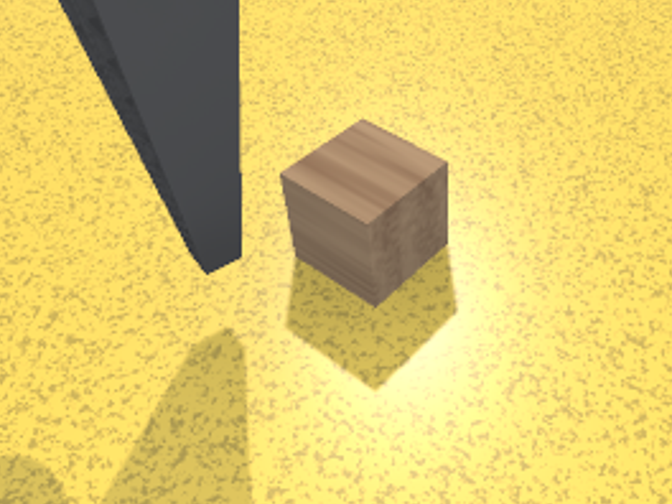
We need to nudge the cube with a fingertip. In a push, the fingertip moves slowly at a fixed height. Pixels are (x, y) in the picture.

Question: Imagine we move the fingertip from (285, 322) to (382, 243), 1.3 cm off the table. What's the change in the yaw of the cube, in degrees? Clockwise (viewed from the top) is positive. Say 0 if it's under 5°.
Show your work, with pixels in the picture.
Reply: In the picture, it goes mostly right.
The center of mass is at (368, 210).
The push's line passes below the center of mass.
Pushing right, below the center of mass, turns it counterclockwise.
Answer: -22
